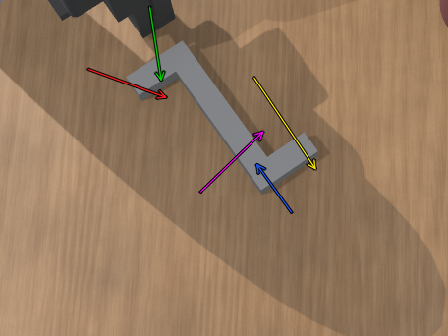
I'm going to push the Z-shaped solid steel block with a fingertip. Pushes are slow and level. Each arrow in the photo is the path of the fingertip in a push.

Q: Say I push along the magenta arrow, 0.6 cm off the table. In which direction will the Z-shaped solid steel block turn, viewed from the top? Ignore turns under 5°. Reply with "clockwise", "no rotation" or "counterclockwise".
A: counterclockwise
